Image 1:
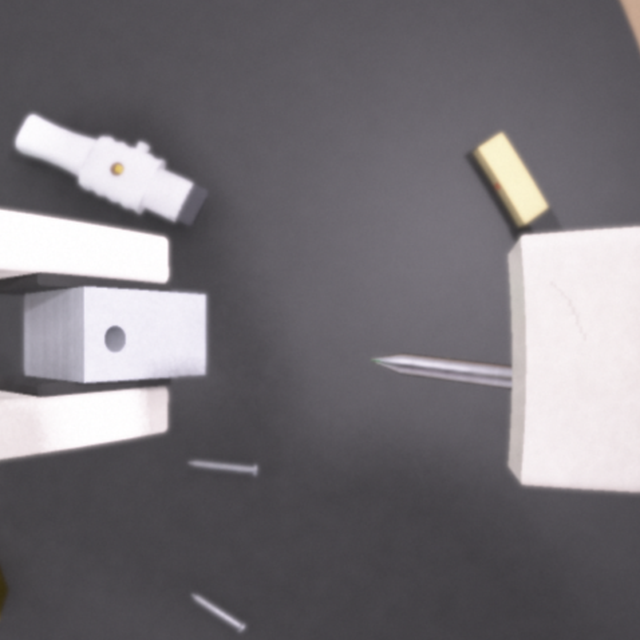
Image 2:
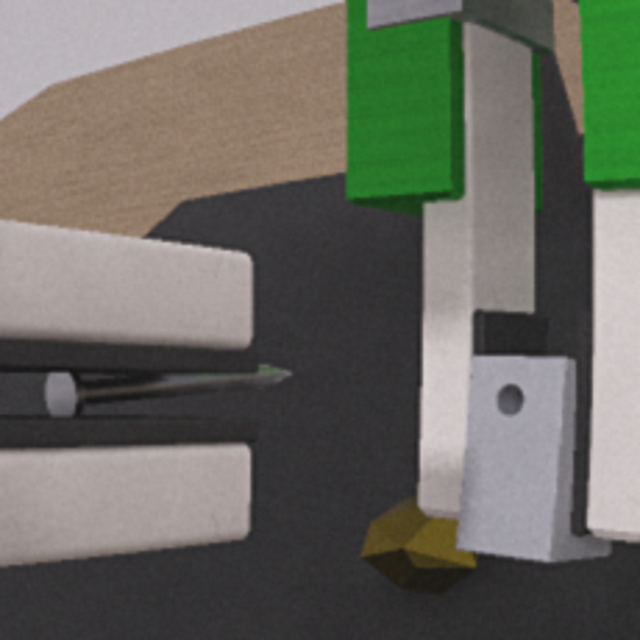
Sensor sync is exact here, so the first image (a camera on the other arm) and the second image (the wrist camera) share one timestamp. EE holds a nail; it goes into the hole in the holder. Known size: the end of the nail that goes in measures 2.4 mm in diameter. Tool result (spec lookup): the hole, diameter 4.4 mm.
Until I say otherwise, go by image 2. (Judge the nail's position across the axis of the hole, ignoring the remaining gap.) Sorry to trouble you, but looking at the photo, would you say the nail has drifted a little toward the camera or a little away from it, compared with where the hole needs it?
away
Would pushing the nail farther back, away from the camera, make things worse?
Yes
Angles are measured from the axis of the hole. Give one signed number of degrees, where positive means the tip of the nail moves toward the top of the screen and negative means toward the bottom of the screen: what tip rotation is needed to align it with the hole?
-9
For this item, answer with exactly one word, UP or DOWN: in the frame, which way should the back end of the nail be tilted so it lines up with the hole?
UP
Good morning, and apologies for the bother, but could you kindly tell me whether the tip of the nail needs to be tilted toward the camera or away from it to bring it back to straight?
Away
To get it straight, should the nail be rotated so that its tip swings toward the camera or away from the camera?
Away from the camera
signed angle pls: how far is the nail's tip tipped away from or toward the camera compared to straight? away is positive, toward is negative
-5°
